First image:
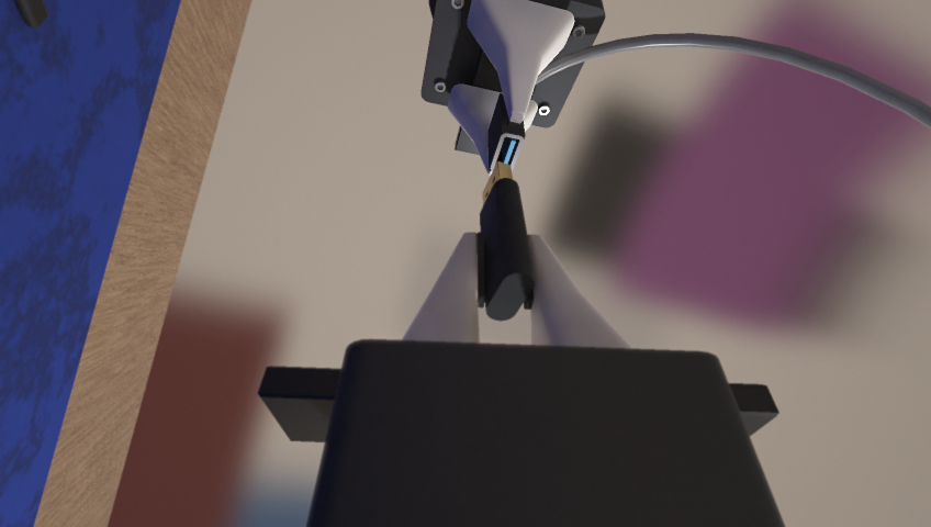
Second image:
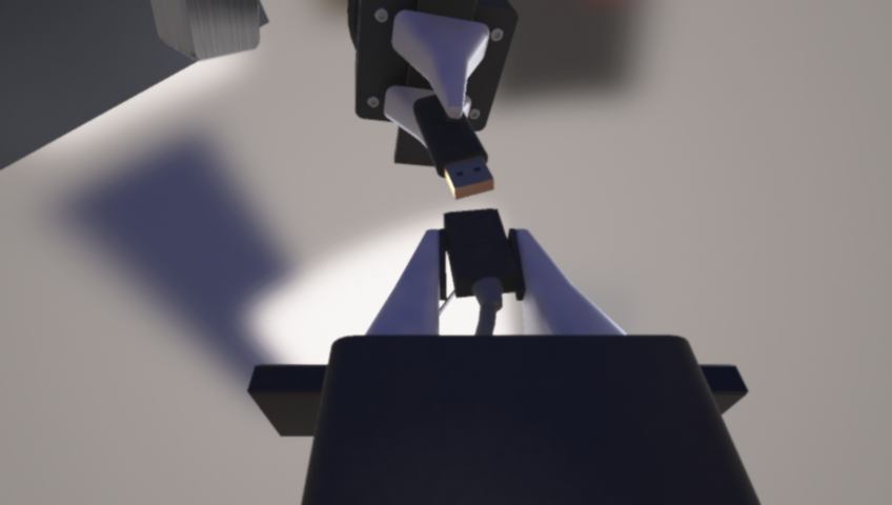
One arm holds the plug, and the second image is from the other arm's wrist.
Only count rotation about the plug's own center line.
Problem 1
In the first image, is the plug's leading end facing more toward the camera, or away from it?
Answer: Away
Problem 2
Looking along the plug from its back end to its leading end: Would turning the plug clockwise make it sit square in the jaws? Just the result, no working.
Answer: No
